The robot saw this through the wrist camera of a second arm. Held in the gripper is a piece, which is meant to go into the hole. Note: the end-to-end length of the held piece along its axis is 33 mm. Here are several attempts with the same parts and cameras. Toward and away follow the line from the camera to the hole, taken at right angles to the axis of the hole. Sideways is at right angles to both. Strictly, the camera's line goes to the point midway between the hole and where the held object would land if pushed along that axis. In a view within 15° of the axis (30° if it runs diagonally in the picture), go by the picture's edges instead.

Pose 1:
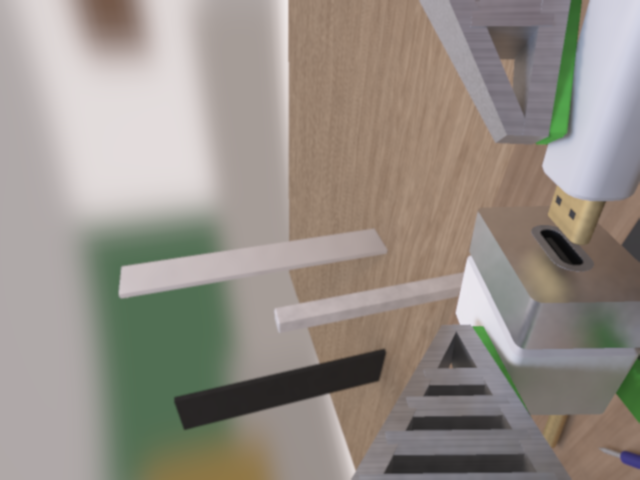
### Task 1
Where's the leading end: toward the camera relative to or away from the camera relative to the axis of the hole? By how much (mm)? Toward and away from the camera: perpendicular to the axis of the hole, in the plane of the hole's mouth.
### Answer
0.0 mm

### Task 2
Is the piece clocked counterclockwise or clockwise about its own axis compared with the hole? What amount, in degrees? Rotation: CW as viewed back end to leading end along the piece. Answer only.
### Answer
0°

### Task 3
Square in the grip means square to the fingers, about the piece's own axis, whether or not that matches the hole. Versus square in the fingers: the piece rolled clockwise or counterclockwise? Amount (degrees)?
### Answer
counterclockwise, 11°

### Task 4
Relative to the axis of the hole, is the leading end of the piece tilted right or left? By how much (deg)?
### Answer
0°

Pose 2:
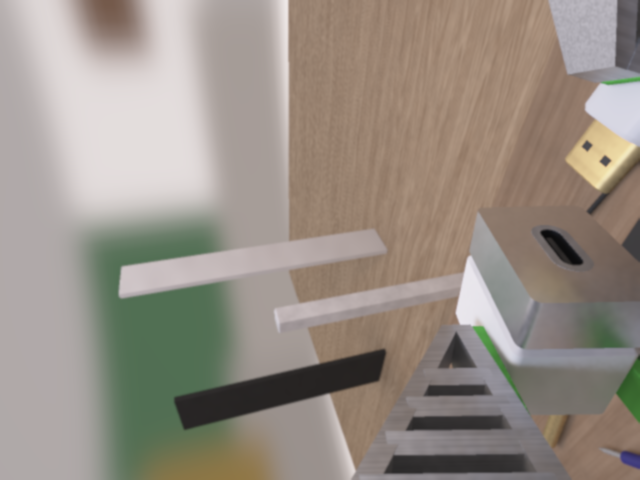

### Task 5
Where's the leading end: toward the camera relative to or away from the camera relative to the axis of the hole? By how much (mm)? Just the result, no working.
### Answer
away, 4.8 mm

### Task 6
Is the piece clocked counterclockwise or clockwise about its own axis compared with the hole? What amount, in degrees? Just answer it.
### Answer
counterclockwise, 12°

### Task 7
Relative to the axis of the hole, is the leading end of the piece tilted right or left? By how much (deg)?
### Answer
left, 18°

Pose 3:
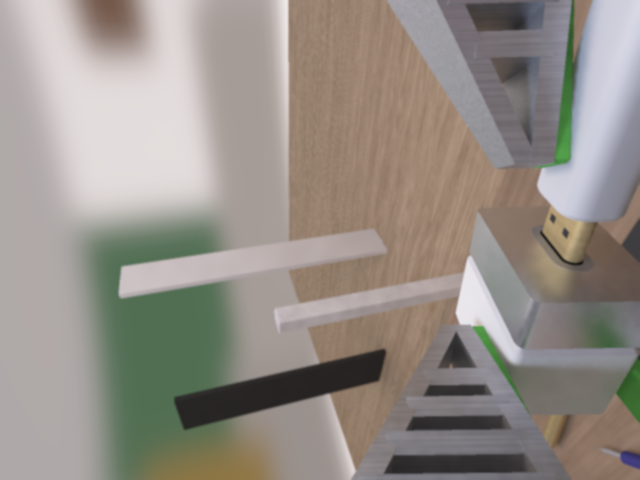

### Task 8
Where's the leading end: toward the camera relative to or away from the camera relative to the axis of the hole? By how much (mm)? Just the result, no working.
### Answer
0.0 mm

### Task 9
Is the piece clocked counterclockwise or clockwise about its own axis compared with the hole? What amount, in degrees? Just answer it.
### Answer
0°

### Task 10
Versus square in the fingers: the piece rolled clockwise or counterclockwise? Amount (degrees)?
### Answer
0°

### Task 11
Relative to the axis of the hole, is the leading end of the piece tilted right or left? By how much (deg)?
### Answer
0°

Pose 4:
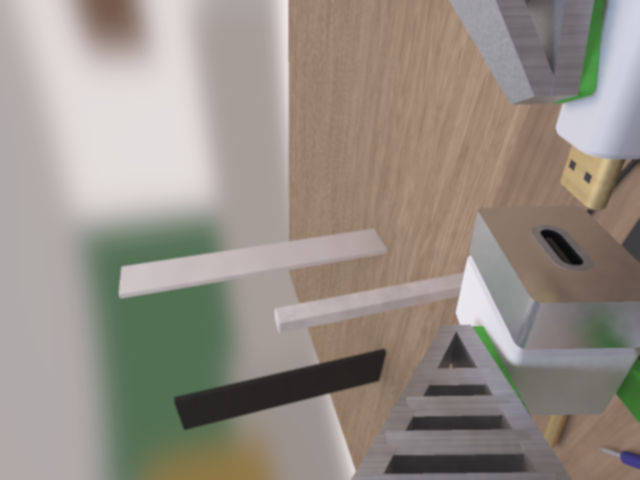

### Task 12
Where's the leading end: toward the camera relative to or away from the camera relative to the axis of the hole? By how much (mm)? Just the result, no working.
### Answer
0.0 mm

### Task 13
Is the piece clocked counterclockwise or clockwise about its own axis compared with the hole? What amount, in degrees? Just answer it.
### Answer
0°

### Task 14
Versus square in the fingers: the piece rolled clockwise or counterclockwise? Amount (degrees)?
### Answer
0°

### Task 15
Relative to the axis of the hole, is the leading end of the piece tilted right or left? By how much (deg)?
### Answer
0°

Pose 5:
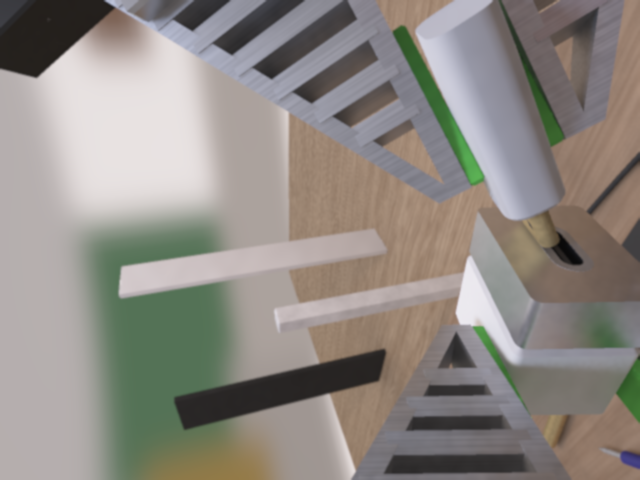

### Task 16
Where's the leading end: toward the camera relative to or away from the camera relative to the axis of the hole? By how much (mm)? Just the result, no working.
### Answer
away, 1.6 mm

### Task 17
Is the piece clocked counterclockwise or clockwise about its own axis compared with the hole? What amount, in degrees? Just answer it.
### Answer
0°

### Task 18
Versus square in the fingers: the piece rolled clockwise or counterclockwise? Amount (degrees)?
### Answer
0°

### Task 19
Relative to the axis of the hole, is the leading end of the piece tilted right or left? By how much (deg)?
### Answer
right, 26°

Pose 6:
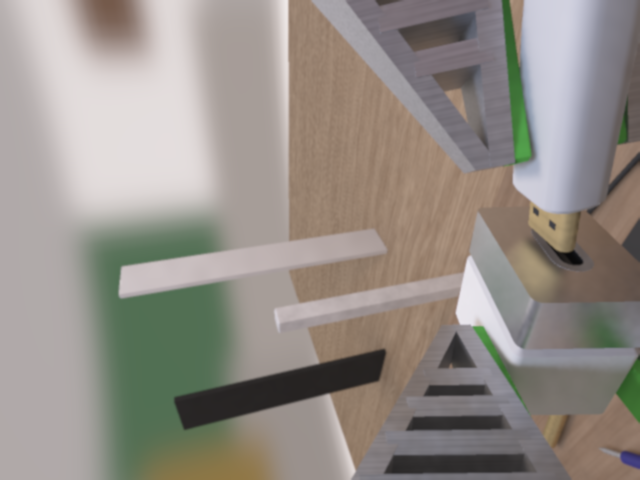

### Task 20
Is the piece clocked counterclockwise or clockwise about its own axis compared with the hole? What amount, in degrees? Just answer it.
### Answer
counterclockwise, 9°

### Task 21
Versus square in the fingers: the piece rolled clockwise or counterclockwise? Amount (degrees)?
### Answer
counterclockwise, 9°

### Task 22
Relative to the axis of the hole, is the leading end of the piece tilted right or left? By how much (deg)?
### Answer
right, 8°

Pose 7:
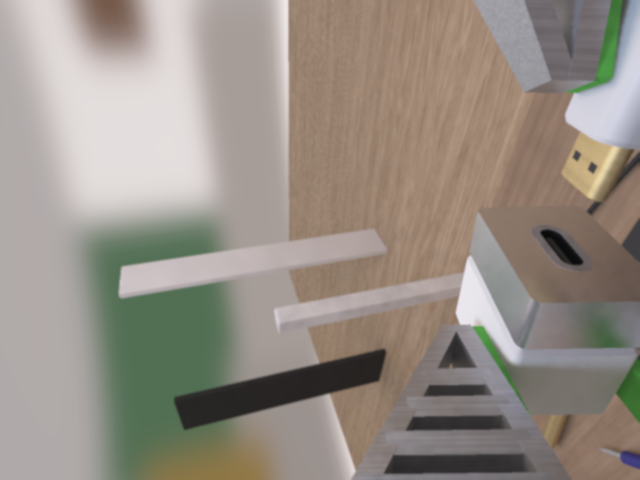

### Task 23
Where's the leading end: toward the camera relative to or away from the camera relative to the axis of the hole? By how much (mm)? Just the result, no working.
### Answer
away, 0.1 mm

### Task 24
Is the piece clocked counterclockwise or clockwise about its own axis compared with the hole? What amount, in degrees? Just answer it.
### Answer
0°

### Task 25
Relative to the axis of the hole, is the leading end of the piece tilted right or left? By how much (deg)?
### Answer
left, 6°

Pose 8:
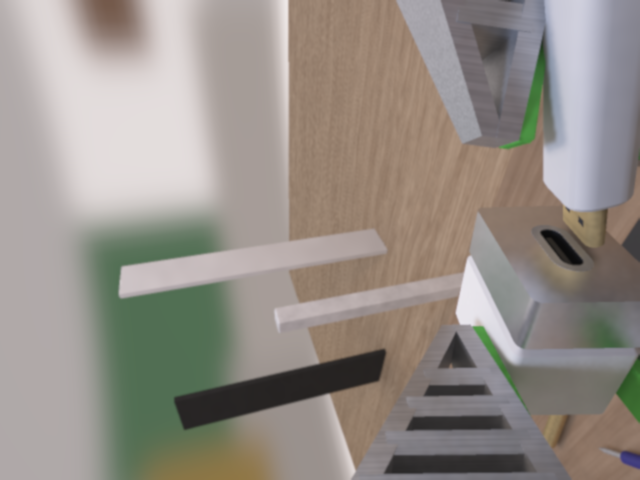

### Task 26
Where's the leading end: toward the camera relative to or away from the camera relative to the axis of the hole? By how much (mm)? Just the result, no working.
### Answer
away, 4.0 mm

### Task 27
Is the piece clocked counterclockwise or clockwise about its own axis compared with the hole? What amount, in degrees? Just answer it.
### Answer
0°

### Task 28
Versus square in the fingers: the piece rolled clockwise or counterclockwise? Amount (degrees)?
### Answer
0°

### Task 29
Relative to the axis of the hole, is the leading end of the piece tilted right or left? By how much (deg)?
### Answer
right, 13°
